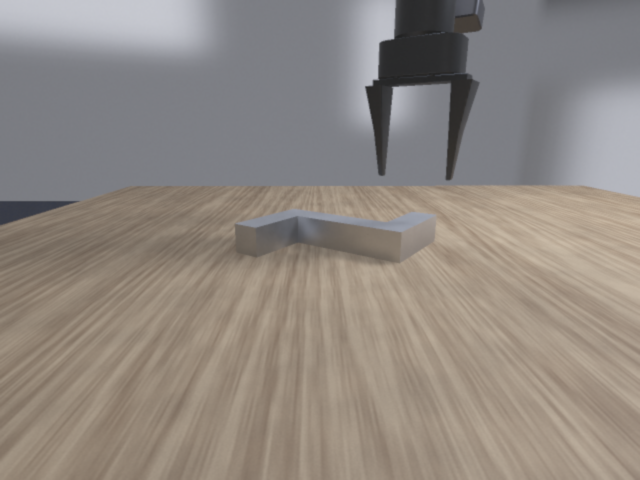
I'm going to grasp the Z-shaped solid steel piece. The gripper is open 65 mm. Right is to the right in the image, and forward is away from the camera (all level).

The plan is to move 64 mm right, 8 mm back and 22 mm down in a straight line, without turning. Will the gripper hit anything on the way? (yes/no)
no
